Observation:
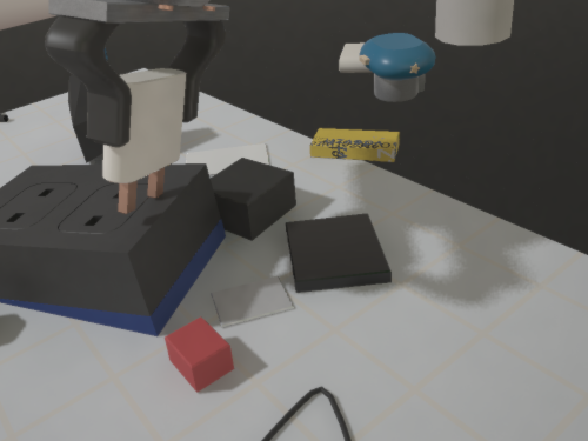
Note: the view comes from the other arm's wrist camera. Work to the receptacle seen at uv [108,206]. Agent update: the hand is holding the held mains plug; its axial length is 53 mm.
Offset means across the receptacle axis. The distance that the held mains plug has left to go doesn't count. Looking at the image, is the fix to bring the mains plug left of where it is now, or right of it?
The fix is to bring it left.
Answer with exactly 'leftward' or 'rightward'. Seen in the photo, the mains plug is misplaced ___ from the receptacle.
rightward
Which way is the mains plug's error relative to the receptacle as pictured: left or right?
Right
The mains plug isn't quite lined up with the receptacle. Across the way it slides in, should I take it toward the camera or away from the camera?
away
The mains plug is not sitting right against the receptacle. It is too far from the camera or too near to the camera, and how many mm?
Too near to the camera, by 15.4 mm.
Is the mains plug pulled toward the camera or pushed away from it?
pulled
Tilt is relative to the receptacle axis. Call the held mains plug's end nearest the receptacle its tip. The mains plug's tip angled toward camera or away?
toward
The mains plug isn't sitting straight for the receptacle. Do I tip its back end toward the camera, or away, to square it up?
Toward
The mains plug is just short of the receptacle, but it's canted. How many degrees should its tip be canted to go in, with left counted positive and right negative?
-20°
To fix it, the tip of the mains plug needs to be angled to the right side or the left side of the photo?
It needs to be angled to the right side.
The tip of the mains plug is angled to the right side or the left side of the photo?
It is angled to the left side.
